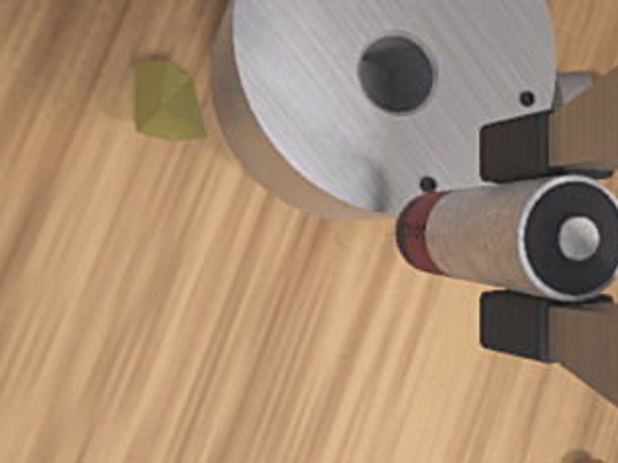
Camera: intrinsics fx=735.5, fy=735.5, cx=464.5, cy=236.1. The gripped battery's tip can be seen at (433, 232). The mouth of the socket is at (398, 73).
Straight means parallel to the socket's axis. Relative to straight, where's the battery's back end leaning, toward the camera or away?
It's leaning toward the camera.

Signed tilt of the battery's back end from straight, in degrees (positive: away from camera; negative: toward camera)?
-3.5°
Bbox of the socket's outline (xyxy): [361, 34, 434, 112]
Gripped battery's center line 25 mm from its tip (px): (474, 234)
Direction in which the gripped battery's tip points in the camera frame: [-0.35, -0.02, 0.94]
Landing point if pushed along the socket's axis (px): (404, 233)
